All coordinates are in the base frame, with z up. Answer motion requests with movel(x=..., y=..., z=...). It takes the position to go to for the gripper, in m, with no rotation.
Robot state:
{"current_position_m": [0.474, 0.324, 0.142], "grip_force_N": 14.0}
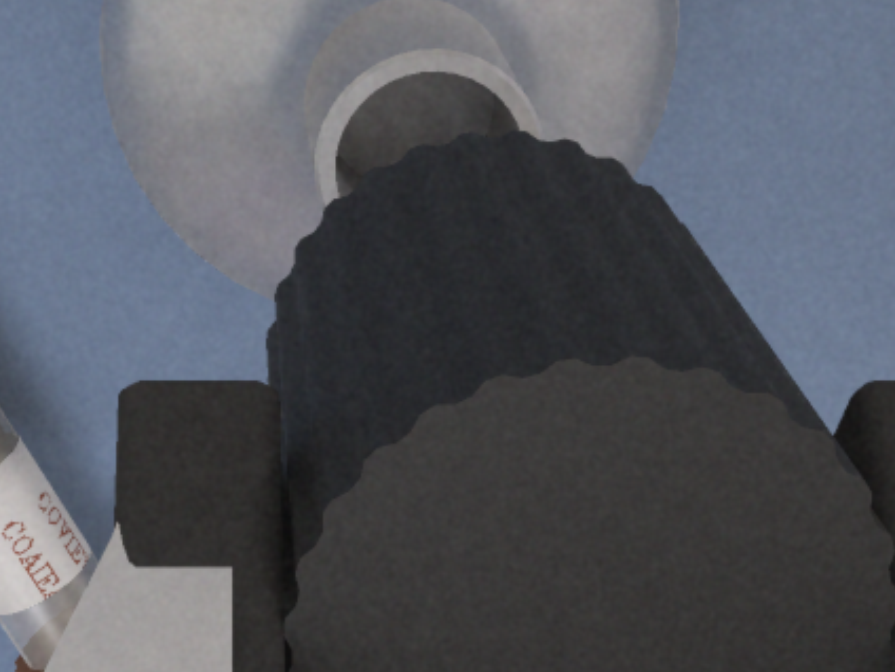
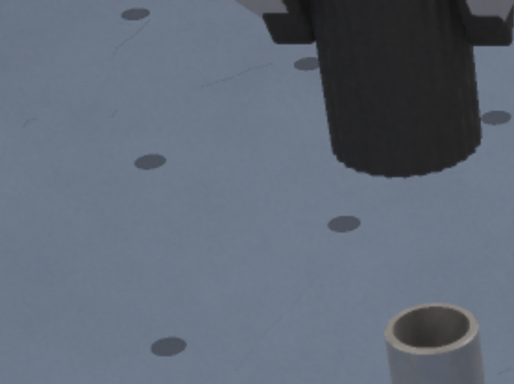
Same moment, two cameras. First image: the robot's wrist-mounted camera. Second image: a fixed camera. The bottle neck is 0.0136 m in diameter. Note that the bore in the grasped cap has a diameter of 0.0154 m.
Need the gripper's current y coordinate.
0.324 m
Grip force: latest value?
14.0 N
